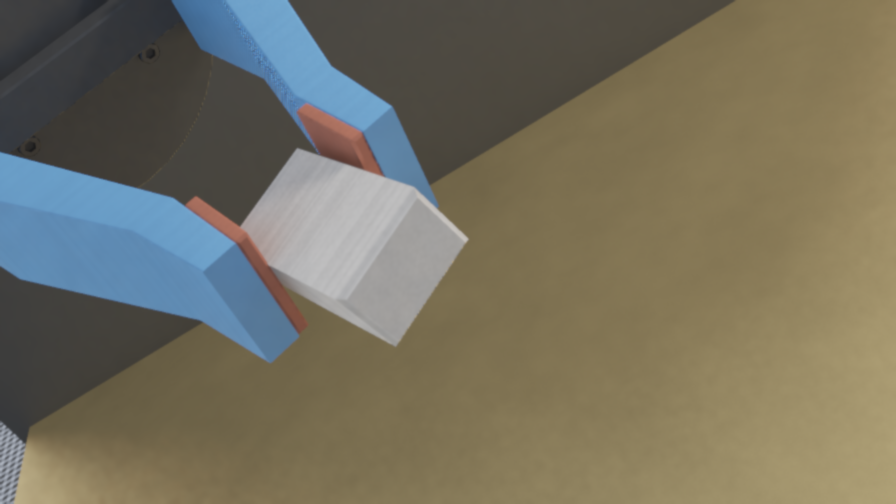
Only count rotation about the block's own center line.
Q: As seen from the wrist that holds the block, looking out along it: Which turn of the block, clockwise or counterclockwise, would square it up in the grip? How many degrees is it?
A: 13.8° counterclockwise
